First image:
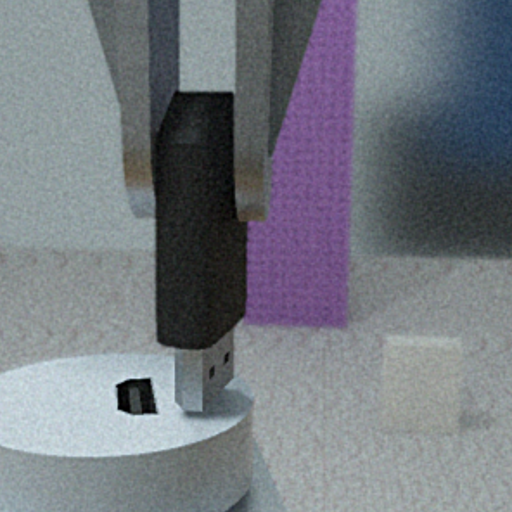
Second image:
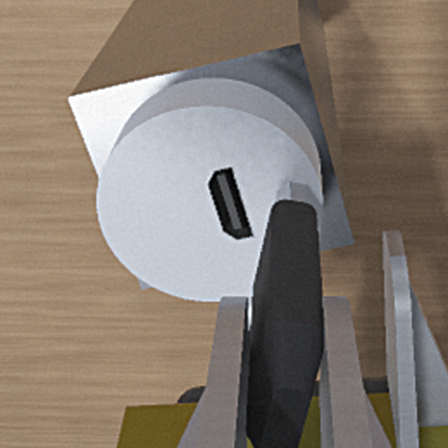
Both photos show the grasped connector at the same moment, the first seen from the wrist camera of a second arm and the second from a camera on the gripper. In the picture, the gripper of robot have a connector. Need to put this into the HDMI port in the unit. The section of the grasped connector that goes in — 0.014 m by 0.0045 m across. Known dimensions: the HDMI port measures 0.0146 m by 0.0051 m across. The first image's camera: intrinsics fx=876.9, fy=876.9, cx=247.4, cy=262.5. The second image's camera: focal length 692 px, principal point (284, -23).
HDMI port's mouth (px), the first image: (135, 396)
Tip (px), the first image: (203, 393)
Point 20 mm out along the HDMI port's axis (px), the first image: (133, 254)
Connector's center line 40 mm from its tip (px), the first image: (204, 94)
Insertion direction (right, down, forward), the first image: [-0.01, 0.98, 0.20]
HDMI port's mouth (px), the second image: (229, 205)
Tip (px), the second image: (284, 215)
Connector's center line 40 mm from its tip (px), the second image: (284, 425)
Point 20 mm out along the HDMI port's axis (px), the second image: (218, 286)
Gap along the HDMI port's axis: 1 mm
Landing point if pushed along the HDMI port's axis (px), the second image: (284, 211)
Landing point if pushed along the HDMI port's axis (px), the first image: (203, 401)

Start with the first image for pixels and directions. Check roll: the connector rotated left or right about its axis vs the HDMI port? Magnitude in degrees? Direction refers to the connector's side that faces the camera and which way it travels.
Left, 26.0 degrees

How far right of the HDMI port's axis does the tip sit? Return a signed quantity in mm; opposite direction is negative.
9

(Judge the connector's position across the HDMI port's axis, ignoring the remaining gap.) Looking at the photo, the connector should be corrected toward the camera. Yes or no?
No

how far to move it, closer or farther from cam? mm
farther, 3 mm

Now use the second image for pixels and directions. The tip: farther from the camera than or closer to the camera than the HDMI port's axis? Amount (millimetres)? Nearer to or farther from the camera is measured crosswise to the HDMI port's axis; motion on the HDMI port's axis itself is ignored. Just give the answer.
Farther, 1 mm
